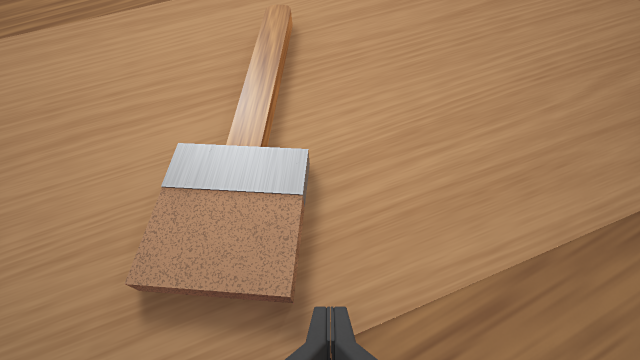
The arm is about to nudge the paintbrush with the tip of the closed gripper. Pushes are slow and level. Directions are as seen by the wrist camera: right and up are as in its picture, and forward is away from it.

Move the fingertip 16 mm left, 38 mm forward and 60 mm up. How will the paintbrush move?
It slides along with almost no turn.
